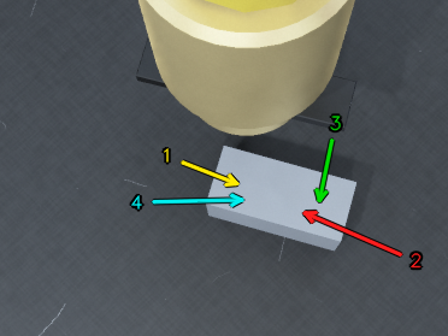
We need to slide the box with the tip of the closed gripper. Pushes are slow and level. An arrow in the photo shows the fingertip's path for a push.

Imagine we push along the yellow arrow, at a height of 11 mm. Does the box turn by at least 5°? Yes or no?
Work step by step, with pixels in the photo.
The push goes from (182, 162) to (236, 183).
In the photo, it goes mostly right.
The center of mass is at (280, 199).
The push's line passes through the center of mass.
Pushing right, through the center of mass, slides it with almost no turn.
Answer: No
